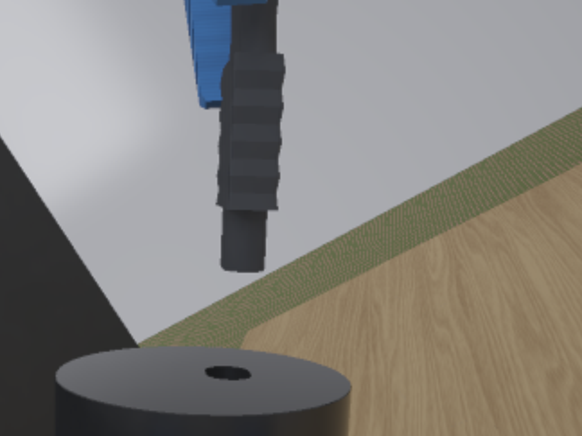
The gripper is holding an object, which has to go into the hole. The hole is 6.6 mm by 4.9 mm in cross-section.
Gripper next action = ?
Swing the object's back end 2 degrees to the far side, pivoting on its leading end. Shift the object 1 mm left and 6 mm to the far side. Then push it straight in.
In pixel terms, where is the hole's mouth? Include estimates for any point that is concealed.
(227, 372)
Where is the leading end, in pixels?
(242, 268)
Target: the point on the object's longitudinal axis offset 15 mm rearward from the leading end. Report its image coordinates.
(249, 108)
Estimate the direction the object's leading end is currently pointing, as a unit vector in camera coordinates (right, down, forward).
[-0.02, 0.98, 0.19]
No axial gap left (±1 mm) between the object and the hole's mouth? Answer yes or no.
no
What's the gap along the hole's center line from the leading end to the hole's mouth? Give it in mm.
12 mm
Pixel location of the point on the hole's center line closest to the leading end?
(232, 263)
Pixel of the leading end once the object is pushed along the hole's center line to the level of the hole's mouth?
(237, 386)
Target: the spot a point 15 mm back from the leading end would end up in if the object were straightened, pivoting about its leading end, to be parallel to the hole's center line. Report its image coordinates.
(248, 108)
